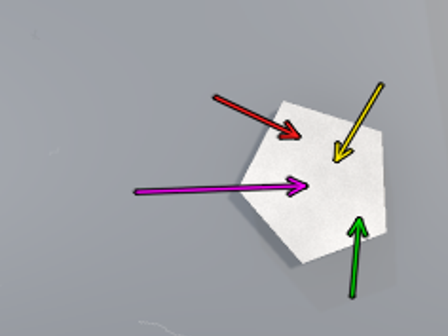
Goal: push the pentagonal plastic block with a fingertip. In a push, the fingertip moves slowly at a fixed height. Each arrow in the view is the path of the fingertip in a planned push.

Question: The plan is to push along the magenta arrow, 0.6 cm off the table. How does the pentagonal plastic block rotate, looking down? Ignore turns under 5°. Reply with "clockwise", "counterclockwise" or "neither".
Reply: neither
